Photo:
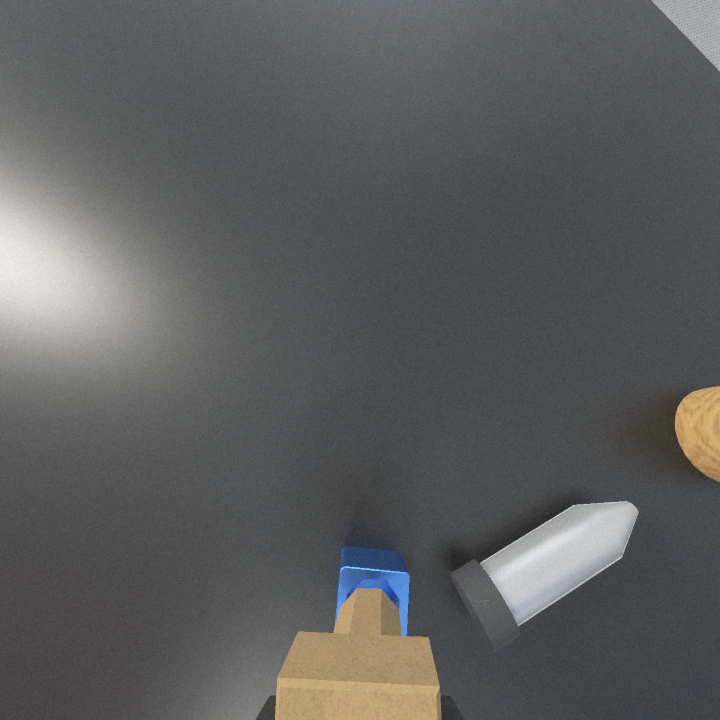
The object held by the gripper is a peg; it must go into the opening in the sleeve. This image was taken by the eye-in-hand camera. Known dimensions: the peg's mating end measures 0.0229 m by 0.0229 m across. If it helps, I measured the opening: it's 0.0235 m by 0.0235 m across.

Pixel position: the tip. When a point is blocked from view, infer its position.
[369, 621]

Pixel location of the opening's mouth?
[372, 610]

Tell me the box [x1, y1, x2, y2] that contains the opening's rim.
[345, 579, 399, 643]

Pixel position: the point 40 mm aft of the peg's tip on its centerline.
[363, 708]

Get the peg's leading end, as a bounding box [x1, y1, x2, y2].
[343, 590, 396, 654]

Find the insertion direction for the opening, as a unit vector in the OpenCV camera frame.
[-0.03, 0.25, 0.97]

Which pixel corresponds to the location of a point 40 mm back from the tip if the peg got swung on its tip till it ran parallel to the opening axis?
[378, 709]

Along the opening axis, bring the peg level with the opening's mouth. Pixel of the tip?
[367, 597]

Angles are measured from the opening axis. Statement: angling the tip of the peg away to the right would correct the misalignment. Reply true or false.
false

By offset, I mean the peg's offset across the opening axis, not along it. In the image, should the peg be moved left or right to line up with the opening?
Right

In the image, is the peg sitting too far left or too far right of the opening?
Left

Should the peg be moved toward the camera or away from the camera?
away from the camera

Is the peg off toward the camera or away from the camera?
toward the camera
